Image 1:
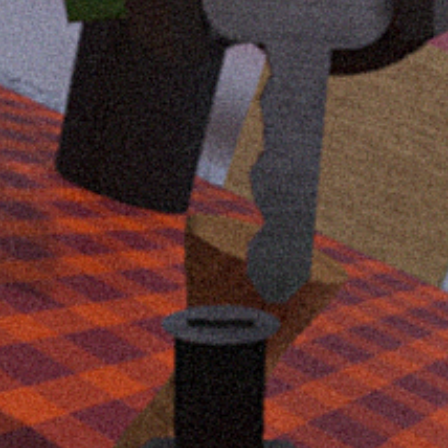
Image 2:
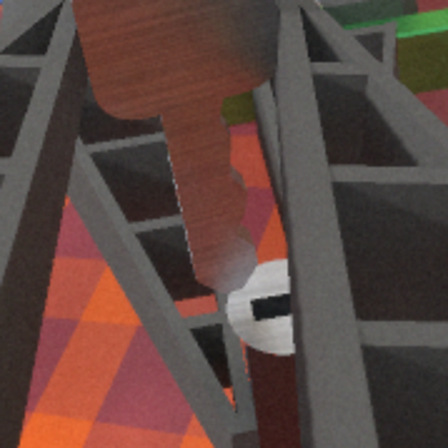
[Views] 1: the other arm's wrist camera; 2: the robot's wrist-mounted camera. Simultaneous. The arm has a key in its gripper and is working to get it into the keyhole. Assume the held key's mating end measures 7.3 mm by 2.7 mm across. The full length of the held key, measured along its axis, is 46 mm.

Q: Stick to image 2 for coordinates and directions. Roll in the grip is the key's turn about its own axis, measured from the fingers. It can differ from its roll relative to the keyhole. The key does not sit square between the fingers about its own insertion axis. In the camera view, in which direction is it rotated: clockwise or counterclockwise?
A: Counterclockwise
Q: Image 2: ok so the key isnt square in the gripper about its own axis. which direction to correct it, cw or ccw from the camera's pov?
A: cw
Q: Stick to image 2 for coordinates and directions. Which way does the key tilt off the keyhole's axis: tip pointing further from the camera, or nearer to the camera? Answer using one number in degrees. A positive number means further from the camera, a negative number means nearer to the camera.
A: 1
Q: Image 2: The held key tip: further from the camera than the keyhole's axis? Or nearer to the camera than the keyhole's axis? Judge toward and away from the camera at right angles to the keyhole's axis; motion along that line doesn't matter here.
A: Further
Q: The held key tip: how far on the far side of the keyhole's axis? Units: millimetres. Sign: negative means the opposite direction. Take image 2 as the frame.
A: 0.9
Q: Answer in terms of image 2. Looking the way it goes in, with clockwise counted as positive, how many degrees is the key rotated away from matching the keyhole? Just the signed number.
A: -5
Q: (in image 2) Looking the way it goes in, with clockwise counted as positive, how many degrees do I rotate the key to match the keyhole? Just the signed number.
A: +5
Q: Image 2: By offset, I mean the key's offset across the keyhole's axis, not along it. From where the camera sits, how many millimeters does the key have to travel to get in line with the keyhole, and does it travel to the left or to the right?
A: 5.8 mm, to the right
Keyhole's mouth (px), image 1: (221, 323)
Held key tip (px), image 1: (273, 298)
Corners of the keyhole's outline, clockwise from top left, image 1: (187, 318), (255, 320), (255, 328), (185, 327)
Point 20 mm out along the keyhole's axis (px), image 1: (222, 144)
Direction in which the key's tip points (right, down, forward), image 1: [-0.06, 0.95, 0.30]
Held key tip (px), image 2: (230, 282)
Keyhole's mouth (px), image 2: (285, 304)
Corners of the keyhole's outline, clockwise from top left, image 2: (250, 300), (316, 288), (322, 309), (254, 322)
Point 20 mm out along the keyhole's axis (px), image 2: (271, 167)
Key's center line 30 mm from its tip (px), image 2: (187, 68)
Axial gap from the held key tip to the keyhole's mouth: 3.5 mm
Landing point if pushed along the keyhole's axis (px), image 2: (233, 304)
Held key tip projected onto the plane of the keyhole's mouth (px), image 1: (272, 328)
